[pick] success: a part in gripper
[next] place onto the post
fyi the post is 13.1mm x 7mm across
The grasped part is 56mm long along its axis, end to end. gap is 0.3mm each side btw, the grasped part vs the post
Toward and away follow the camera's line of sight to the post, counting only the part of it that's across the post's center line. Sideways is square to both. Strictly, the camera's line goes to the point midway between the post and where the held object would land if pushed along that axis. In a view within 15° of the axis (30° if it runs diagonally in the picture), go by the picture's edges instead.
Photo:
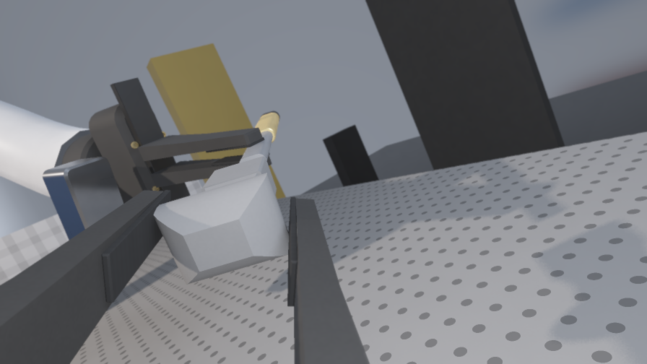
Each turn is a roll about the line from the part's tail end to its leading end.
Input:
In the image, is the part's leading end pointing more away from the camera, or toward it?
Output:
away
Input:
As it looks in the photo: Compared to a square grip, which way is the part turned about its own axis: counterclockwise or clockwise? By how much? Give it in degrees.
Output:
counterclockwise, 21°
